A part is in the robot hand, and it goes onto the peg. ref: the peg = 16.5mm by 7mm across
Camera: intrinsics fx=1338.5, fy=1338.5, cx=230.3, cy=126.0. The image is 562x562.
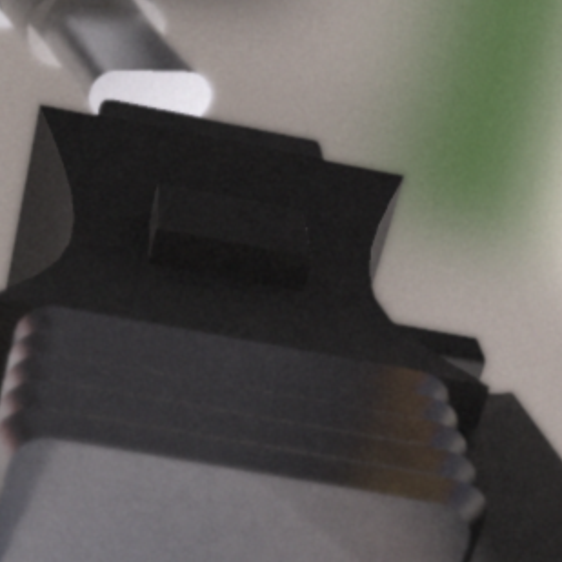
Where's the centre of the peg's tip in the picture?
x=151, y=97

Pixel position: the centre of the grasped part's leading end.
x=198, y=180

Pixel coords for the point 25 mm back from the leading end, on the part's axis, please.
x=202, y=288

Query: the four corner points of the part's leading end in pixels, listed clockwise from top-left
x=101, y=95, x=323, y=139, x=291, y=260, x=76, y=220

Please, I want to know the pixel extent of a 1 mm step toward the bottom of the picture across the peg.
7.2

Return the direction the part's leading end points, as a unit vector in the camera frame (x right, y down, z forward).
[-0.04, -0.36, 0.93]

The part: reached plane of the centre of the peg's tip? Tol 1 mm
No

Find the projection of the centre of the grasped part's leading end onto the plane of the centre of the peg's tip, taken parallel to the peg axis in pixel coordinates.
x=126, y=87

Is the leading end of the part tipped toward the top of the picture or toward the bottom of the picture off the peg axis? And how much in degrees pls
2.9 degrees down

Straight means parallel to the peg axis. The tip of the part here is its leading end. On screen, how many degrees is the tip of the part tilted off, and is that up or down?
2.9°, down

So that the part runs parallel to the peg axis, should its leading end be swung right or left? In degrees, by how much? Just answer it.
18.1 degrees left

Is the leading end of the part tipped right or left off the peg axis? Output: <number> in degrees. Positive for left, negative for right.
-18.1

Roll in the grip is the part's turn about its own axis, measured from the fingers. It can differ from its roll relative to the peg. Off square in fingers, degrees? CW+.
+13.8°

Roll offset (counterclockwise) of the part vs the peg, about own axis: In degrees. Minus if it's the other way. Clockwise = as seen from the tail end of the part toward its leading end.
-4.0

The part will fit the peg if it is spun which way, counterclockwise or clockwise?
counterclockwise

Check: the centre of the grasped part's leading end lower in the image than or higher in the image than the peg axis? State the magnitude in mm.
1.7 mm higher
